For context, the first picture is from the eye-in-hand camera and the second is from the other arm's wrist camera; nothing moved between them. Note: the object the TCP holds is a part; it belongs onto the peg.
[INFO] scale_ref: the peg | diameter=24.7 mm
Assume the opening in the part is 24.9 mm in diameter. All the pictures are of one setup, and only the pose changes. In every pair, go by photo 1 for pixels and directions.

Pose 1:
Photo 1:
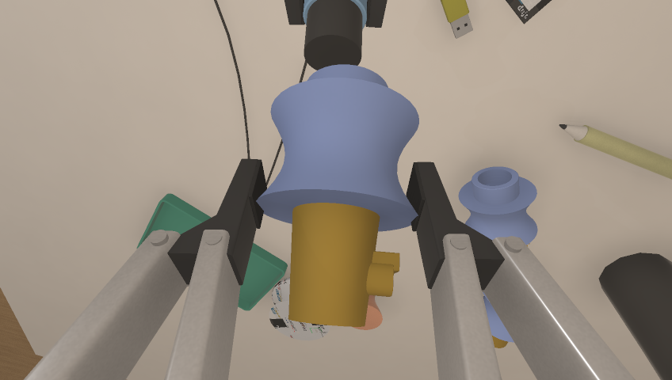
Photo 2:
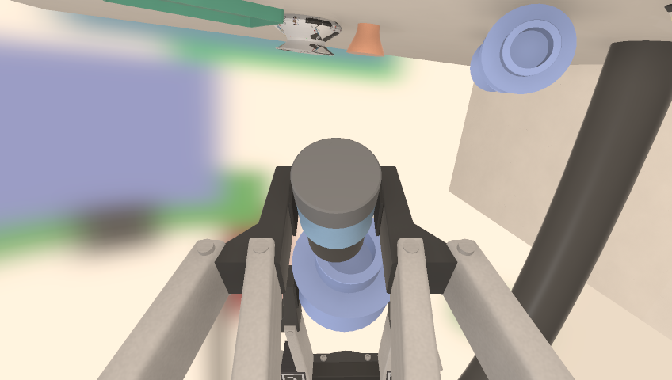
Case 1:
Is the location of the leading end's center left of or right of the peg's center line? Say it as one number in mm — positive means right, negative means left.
6.7

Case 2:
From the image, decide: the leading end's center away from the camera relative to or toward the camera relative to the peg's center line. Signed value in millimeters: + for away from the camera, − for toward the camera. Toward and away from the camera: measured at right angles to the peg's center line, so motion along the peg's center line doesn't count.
0.1

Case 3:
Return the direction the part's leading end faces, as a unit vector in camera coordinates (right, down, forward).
[0.09, -0.95, 0.31]

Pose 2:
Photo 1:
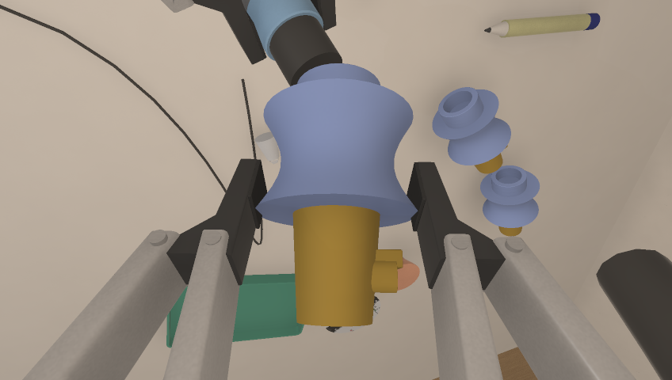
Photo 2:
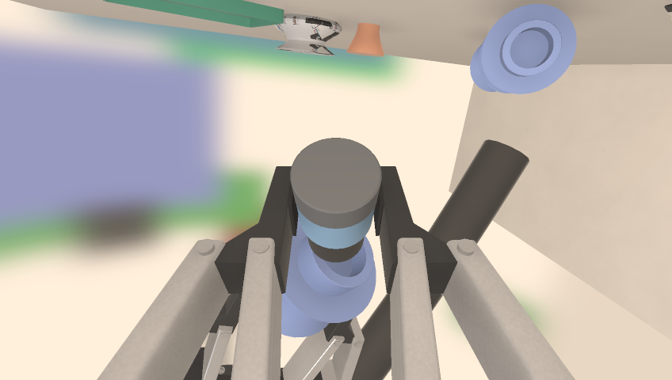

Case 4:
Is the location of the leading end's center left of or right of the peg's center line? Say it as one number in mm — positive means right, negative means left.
4.3

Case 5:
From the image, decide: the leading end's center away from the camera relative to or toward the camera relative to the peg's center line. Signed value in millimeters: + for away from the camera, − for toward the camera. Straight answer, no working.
-1.4

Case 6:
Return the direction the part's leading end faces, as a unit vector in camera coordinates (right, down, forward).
[0.02, -0.96, 0.29]

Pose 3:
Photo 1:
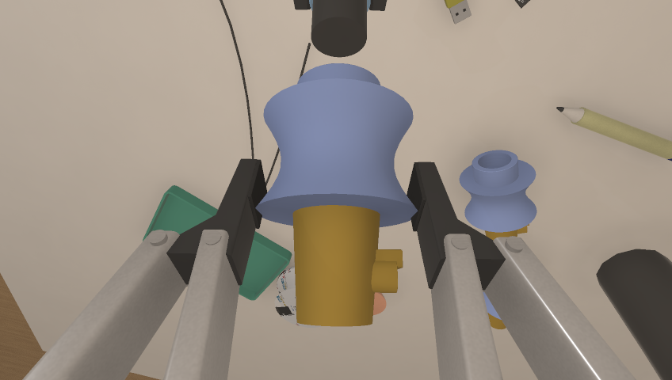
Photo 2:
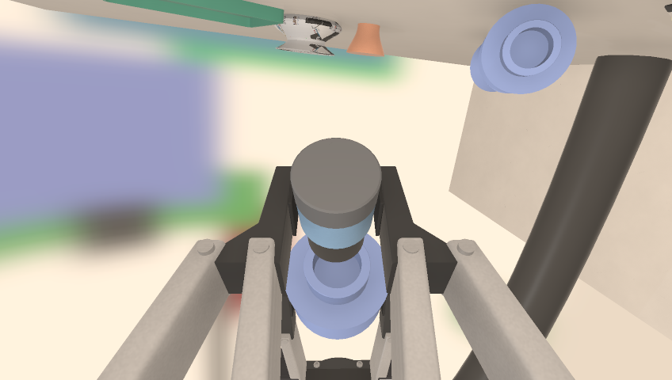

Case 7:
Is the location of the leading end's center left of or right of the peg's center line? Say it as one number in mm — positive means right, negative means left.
0.5

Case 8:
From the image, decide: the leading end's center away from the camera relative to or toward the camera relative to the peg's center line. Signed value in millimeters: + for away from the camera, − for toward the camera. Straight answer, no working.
-3.3

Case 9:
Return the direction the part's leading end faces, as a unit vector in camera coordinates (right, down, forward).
[0.02, -0.96, 0.29]

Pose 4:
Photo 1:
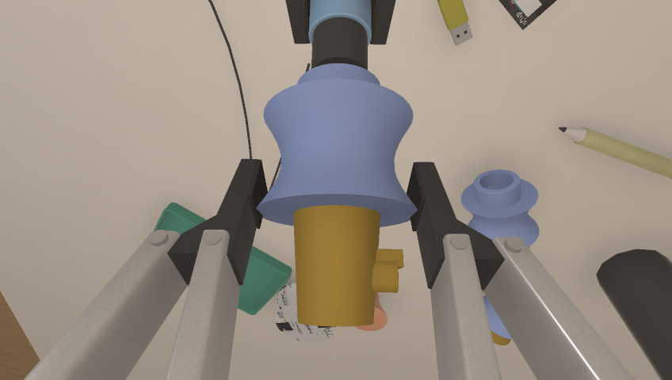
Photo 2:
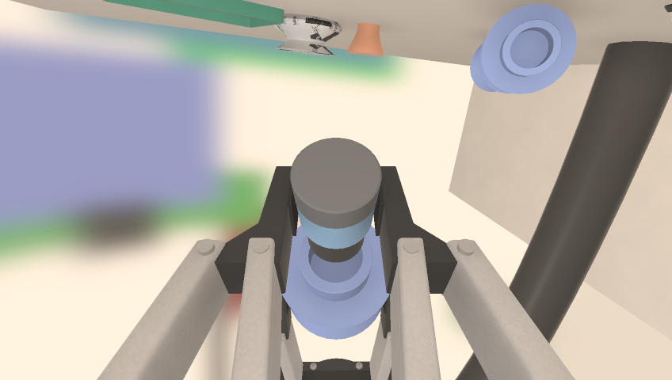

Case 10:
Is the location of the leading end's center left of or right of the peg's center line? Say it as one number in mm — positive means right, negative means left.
-0.2

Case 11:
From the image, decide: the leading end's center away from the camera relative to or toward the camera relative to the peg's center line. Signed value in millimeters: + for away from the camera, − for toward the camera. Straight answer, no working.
-5.4

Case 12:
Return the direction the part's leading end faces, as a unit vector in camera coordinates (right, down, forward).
[0.01, -0.96, 0.29]

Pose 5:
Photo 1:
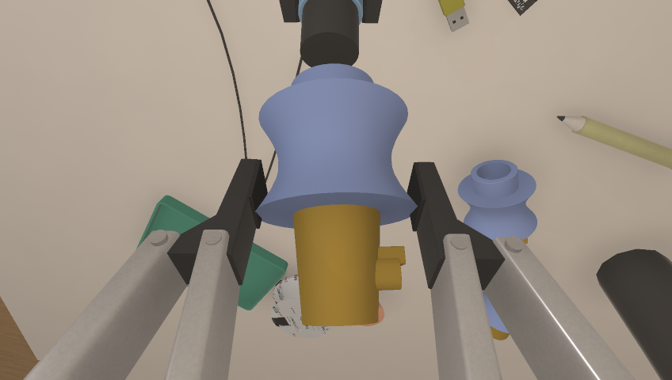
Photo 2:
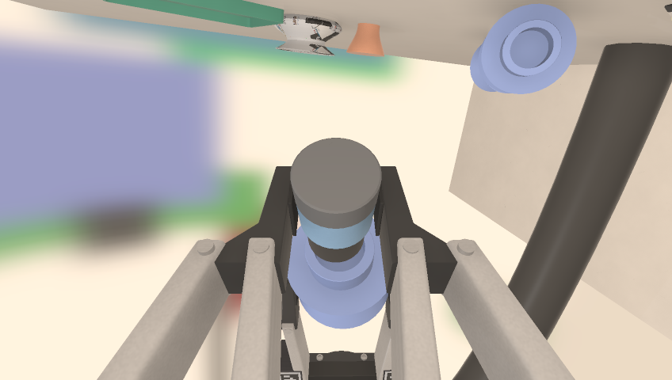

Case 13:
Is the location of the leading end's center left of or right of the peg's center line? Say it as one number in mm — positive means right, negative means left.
1.7

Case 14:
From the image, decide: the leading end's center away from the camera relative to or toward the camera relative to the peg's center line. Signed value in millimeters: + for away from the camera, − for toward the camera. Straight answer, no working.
1.3

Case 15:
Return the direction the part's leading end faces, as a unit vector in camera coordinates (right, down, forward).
[-0.03, -0.95, 0.30]

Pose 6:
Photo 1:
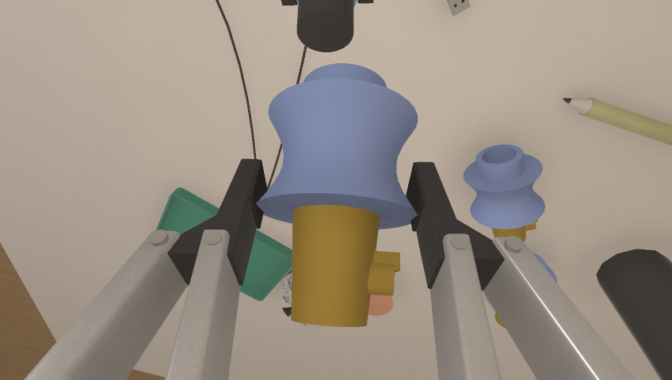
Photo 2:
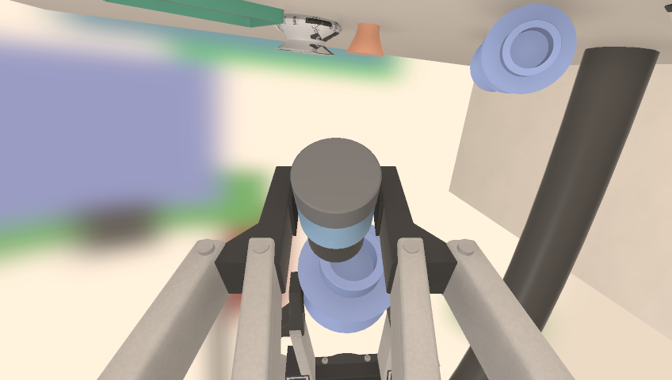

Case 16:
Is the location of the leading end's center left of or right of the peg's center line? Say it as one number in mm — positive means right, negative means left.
8.7

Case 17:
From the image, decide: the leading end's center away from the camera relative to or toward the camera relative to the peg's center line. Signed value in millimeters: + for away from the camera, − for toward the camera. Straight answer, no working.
-0.3

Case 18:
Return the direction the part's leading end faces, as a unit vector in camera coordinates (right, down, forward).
[0.07, -0.96, 0.28]
